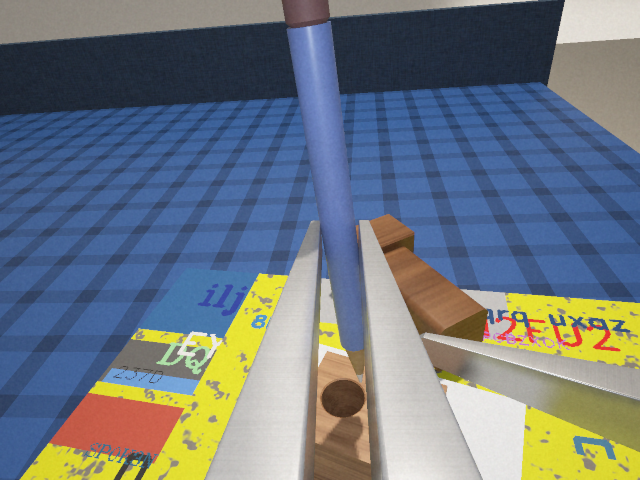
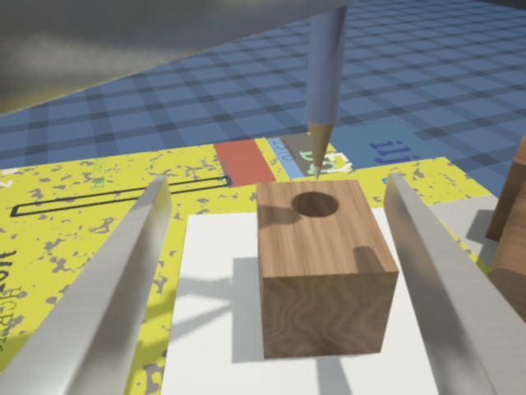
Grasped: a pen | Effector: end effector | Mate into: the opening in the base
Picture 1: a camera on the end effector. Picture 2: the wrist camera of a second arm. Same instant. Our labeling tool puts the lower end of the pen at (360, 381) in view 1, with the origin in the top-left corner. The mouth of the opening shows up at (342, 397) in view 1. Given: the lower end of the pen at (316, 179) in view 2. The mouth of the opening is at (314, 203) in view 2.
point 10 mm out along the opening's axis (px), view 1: (341, 380)
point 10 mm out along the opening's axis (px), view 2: (316, 179)
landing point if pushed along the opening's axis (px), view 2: (314, 217)
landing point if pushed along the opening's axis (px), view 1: (362, 407)

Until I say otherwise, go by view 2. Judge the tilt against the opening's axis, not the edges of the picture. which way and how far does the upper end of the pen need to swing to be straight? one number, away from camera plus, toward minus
-5°

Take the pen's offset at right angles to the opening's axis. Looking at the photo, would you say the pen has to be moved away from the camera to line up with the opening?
Yes

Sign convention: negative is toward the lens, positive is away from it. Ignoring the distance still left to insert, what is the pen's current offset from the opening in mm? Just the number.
-8.8
